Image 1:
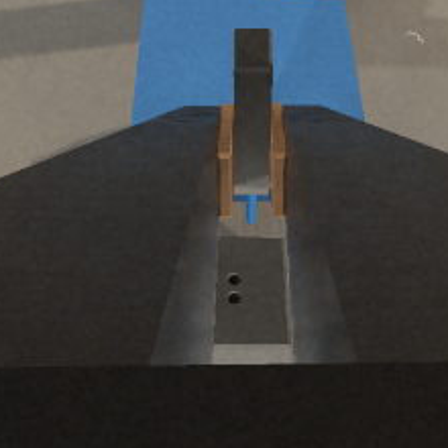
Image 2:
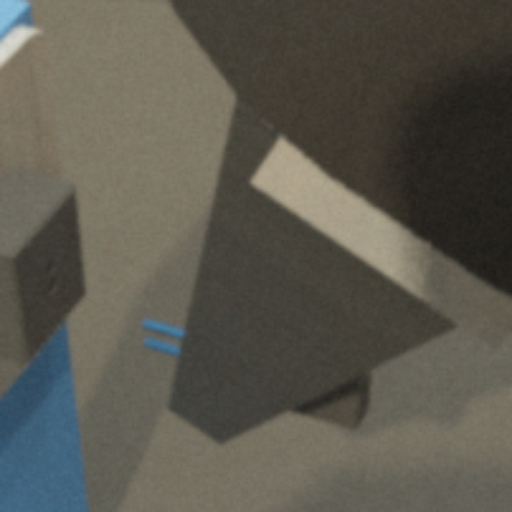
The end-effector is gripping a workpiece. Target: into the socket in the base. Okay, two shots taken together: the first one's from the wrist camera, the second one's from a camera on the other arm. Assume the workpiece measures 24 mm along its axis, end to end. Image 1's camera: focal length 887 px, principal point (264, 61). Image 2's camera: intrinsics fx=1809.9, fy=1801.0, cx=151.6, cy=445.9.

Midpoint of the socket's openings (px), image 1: (234, 288)
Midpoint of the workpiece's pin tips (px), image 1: (251, 210)
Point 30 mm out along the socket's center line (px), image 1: (248, 106)
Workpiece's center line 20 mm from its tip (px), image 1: (252, 78)
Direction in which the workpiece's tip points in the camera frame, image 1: [-0.02, 0.75, 0.67]
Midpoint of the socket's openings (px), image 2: (51, 276)
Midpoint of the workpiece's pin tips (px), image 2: (146, 332)
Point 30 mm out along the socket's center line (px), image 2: (312, 365)
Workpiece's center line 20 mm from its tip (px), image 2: (328, 387)
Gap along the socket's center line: 12 mm
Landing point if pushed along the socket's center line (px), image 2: (47, 298)
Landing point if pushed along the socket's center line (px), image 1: (245, 273)

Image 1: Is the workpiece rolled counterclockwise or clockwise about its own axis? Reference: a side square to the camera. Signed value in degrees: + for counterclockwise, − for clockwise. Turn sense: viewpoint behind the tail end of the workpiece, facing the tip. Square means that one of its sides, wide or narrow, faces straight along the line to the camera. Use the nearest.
1

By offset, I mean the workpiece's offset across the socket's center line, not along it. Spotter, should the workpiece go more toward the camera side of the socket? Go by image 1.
Yes

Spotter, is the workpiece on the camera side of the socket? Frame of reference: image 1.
No

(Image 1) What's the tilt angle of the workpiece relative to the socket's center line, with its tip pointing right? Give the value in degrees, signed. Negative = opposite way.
3

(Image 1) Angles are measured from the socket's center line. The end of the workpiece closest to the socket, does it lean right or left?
It leans right.

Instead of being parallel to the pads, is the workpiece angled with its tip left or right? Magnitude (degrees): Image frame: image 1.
Left, 1°

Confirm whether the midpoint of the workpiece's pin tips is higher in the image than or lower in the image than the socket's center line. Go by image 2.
Lower

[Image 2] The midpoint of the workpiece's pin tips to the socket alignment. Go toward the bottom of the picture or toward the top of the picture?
Up
